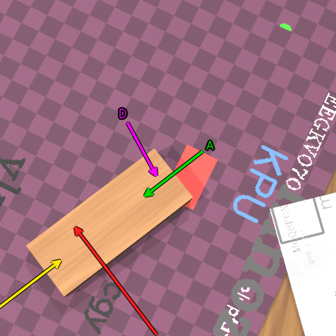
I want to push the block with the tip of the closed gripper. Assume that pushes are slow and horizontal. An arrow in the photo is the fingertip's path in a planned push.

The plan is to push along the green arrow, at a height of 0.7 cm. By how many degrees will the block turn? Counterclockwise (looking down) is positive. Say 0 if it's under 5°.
0
